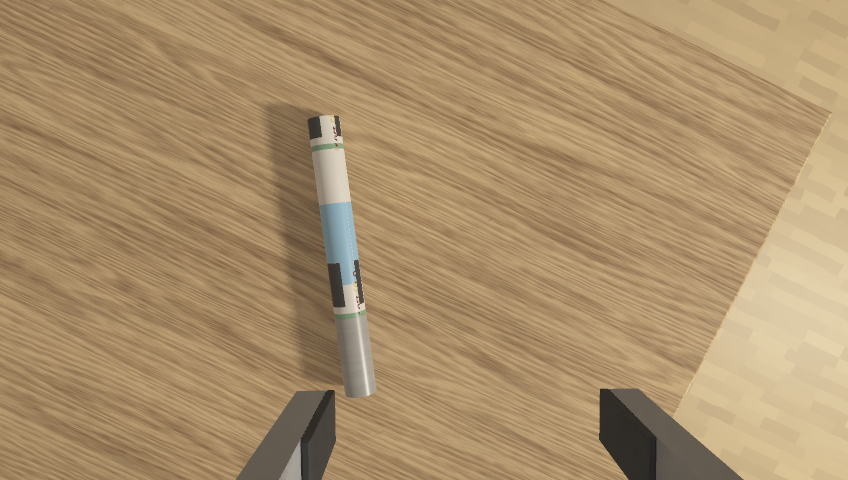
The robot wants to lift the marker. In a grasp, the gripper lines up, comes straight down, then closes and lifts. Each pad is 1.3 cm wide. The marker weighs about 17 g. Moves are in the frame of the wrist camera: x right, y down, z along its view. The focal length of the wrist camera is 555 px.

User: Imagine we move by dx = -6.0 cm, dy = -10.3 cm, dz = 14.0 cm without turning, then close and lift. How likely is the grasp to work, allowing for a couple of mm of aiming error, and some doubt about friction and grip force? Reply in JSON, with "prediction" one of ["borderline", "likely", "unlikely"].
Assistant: {"prediction": "likely"}

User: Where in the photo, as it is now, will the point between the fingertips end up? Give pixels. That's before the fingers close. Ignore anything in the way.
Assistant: (325, 121)

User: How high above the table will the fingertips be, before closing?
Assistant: 0.7 cm

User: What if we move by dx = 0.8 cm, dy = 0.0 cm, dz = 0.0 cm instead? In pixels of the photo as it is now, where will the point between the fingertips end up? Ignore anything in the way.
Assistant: (501, 414)

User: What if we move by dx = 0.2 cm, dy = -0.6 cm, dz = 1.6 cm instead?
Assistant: (468, 375)
